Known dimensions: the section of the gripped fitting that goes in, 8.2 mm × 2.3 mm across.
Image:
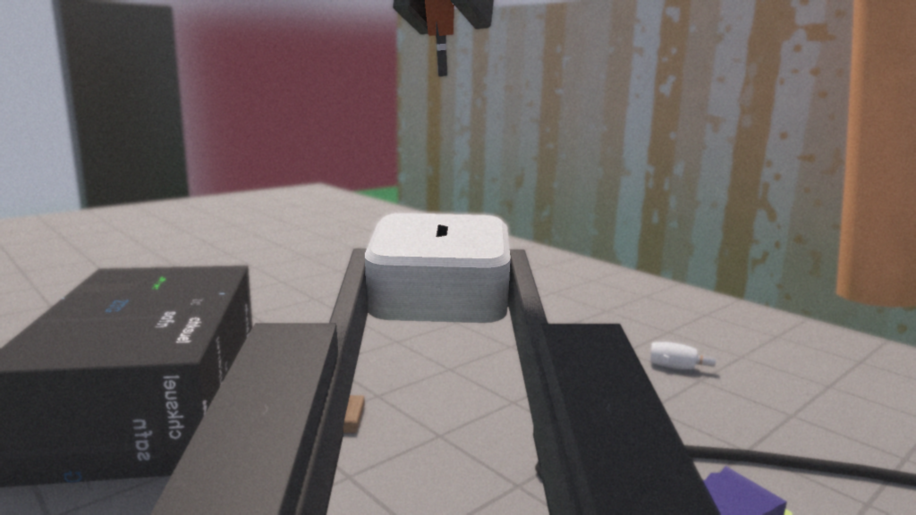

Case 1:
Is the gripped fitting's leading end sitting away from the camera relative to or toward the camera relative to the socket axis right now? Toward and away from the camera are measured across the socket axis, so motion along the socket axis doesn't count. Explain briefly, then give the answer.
Leading end at [442, 75], socket at [442, 230]
Gap along the axis ≈ 37.6 mm
Pushed straight in, it lands at [442, 225]
Its miss has a component of 5.1 px away from the camera
Scale that way ≈ 1.44 px/mm
Offset = 5.1 / 1.44 = 3.5 mm
Final answer: Away
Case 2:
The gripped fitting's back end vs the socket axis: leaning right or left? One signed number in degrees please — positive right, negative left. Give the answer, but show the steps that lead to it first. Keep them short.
Leading end at [442, 75]
10 mm back along its center line: [440, 29]
If it were straight, that would be at [442, 30]
The difference has a component of 2.3 px left
At about 4.4 px/mm, that's 2.3 / 4.4 = 0.5 mm
Its back end leans asin(0.5 / 10) = 3° that way, so its leading end points right
Final answer: -3
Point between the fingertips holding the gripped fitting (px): [442, 19]
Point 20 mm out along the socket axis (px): [442, 153]
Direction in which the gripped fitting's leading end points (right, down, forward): [0.04, 0.93, 0.36]
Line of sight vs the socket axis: 68 deg
